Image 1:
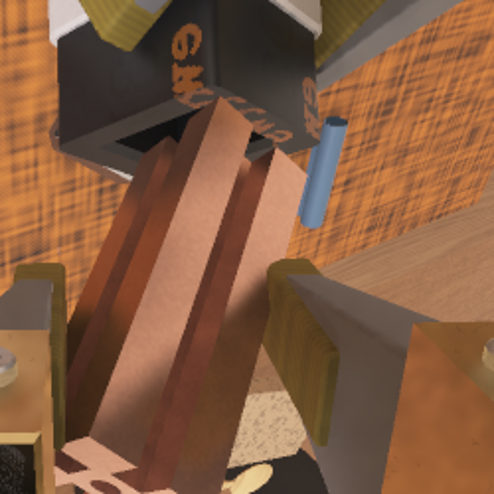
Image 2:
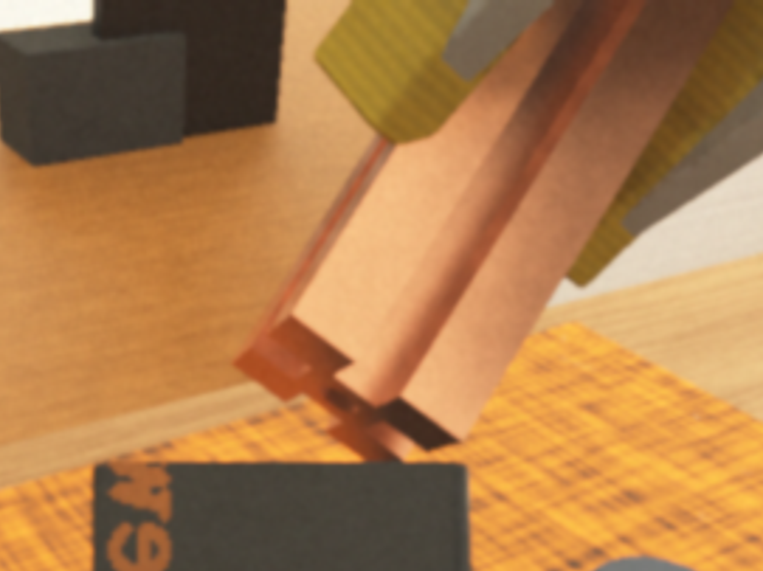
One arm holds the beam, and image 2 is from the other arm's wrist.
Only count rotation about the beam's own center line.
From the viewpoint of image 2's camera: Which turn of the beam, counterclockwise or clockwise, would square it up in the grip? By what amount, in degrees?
Clockwise, 35.5°

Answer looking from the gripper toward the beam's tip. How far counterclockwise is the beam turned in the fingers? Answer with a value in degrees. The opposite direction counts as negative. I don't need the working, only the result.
-35.5

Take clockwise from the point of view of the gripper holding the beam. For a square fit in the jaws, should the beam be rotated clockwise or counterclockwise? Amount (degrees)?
Counterclockwise, 35.5°

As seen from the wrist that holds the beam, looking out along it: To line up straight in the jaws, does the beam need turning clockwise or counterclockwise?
Counterclockwise
